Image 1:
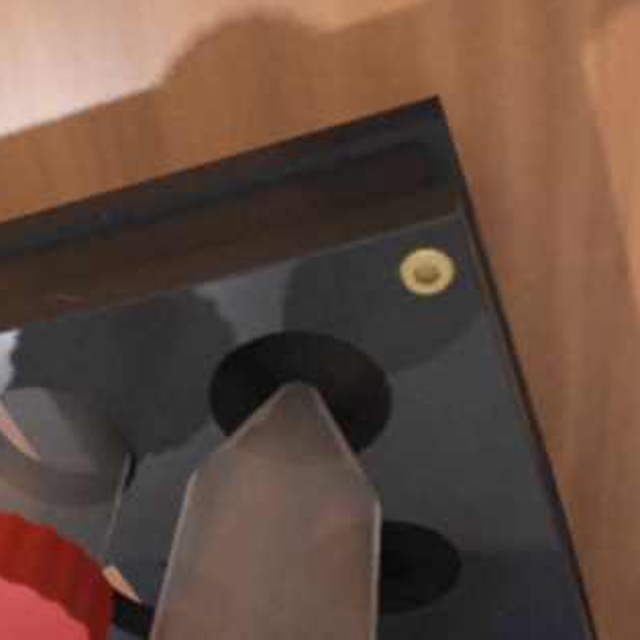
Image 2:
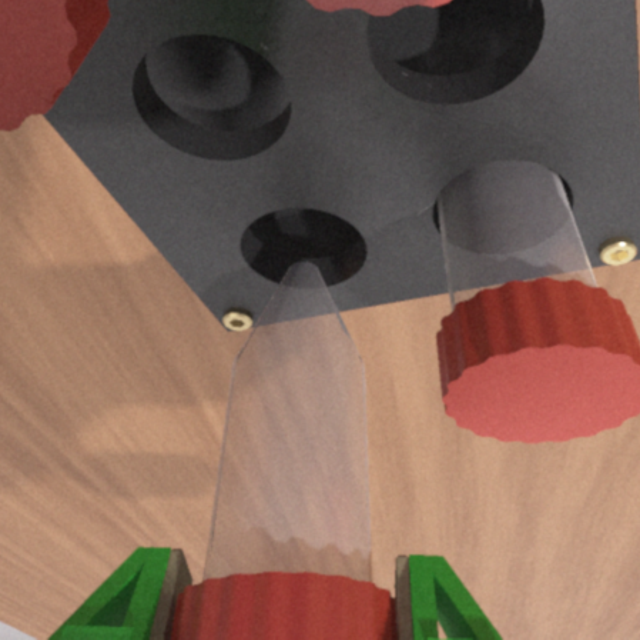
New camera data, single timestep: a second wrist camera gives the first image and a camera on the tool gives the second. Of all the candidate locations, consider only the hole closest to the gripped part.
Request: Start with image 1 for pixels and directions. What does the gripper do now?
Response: Tilt the gripped part's back end 2° right, pivoting on its tip. Move the gripped part 2.8 mm farther from the camera. Then guide it straight in.
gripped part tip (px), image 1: (298, 398)
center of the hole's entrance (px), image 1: (300, 402)
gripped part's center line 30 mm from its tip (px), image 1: (271, 586)
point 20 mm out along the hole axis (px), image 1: (290, 518)
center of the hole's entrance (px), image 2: (303, 251)
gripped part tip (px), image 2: (303, 270)
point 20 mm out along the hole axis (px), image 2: (294, 351)
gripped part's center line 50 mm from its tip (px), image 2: (286, 611)
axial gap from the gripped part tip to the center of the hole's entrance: 2.3 mm
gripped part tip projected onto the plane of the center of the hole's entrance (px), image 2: (304, 260)
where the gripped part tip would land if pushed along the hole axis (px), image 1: (299, 386)
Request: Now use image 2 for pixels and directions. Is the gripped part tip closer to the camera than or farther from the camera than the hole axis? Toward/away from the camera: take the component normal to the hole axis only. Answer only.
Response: farther
